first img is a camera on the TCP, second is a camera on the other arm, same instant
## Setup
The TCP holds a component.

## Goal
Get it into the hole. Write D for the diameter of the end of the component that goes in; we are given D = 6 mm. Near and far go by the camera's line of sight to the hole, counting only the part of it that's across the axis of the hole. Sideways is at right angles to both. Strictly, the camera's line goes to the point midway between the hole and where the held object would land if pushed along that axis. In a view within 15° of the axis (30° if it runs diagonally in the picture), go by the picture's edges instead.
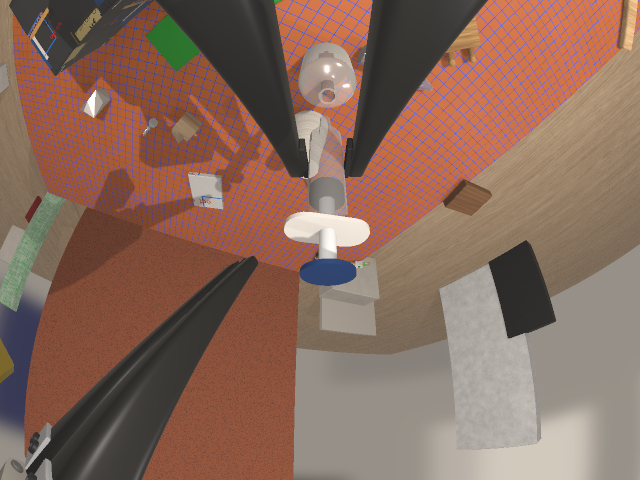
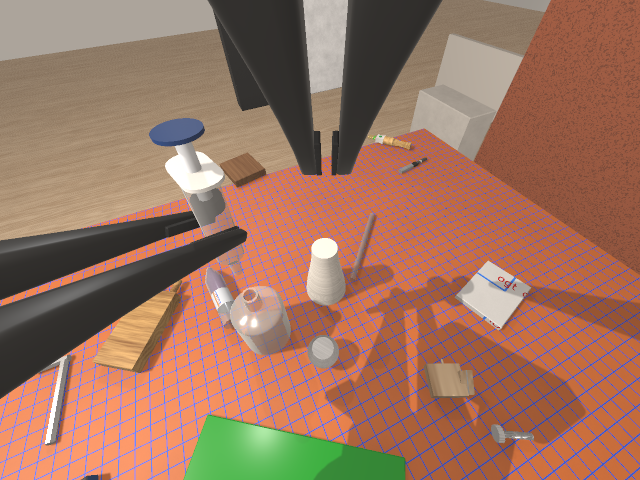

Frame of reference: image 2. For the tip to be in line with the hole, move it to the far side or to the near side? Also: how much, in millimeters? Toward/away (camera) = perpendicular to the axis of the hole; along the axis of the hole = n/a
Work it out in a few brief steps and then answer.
Image 2: tip at [237, 272], hole at [249, 295]
Image 1: tip at [325, 119], hole at [327, 96]
Let g be the gap along the axis, d the offset away from image 2's camera, and s the offset to the right in image 2
s ≈ 0.1 mm
In image 2 it looks 14.3 mm out along the axis: 0.53 g + 0.85 d = 14.3
In image 1 it looks -1.9 mm across the axis (right is positive): 0.91 d - 0.42 s = -1.9
Solving: g = 30.3 mm, d = -2.0 mm
Answer: Far side, 2.0 mm
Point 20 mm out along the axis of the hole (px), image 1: [328, 111]
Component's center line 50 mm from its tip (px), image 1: [326, 195]
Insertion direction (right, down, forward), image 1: [0.01, -0.83, 0.55]
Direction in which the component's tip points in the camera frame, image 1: [0.00, -0.86, 0.51]
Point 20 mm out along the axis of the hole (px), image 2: [241, 278]
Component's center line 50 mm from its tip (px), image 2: [208, 202]
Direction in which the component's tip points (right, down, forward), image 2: [0.01, 0.67, 0.74]
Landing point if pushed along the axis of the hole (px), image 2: [250, 297]
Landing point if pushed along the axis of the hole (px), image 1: [324, 95]
